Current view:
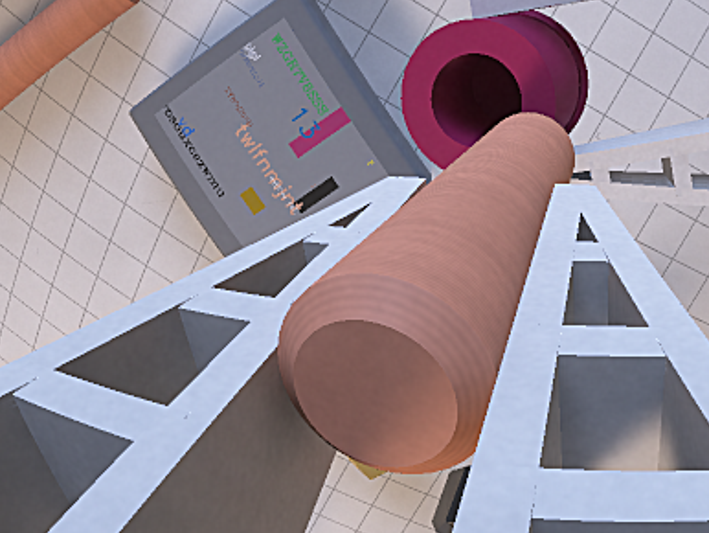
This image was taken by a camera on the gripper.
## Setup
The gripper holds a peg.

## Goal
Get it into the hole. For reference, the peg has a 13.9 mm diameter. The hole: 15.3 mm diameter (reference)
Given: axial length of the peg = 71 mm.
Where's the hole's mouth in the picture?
[475, 101]
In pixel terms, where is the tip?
[530, 155]
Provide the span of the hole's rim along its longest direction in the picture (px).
96 px
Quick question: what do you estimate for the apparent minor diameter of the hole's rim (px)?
89 px
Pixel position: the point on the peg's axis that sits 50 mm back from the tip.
[455, 270]
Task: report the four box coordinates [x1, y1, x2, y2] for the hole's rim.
[431, 53, 521, 148]
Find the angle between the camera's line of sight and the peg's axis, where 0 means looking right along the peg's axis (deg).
13 deg
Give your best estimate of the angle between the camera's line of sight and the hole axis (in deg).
20 deg
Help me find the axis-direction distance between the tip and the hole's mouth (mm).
3.0 mm
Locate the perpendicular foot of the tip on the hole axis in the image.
[469, 103]
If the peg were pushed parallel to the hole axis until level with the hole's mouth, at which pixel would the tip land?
[535, 151]
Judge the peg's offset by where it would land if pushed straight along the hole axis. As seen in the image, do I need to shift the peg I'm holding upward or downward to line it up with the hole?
upward
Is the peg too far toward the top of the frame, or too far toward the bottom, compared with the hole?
Too far toward the bottom
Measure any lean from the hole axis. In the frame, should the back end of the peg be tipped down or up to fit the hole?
down
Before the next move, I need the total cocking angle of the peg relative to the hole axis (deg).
6 deg
